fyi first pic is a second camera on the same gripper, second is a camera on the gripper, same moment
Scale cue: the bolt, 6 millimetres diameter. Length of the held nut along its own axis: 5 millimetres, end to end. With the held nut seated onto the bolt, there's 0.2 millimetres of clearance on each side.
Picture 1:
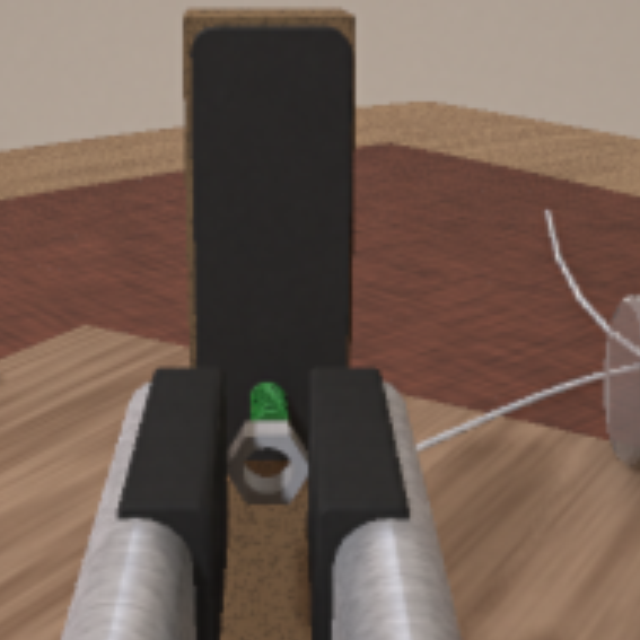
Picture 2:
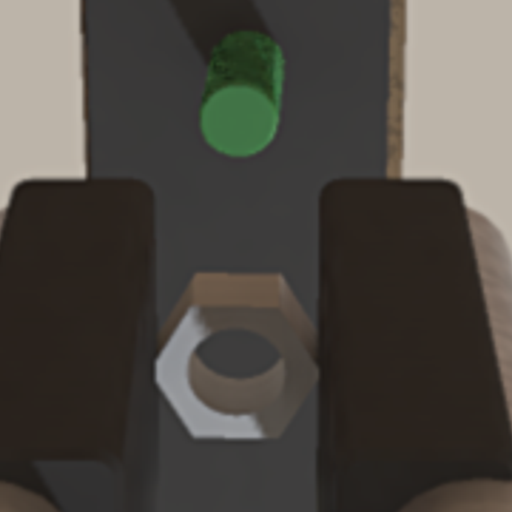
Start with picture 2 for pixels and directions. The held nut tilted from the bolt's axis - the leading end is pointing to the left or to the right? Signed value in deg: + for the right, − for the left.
-1.1
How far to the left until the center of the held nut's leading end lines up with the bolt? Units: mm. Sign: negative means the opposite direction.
2.2
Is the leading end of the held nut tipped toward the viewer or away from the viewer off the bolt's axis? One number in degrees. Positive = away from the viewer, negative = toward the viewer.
-1.2
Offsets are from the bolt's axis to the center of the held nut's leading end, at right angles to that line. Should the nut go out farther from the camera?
No
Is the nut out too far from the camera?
Yes
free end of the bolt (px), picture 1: [270, 429]
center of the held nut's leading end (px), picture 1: [267, 455]
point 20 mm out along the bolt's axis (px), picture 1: [276, 486]
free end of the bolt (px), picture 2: [238, 120]
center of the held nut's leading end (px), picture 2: [238, 336]
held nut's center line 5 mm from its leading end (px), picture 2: [235, 372]
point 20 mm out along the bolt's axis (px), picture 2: [221, 225]
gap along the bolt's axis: 23.8 mm
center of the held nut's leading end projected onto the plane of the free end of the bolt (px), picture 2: [256, 200]
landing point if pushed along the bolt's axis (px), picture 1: [261, 390]
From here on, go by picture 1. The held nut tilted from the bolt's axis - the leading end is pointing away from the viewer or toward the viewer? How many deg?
1.4° away
